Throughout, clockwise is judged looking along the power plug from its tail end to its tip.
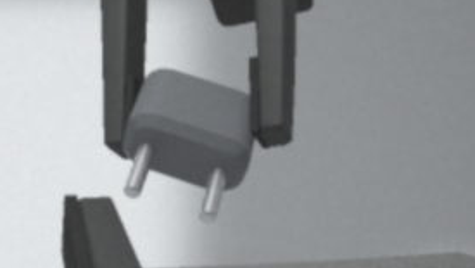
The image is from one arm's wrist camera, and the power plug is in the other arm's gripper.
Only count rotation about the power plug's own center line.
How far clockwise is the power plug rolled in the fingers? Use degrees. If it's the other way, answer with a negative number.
-31
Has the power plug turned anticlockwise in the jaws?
Yes
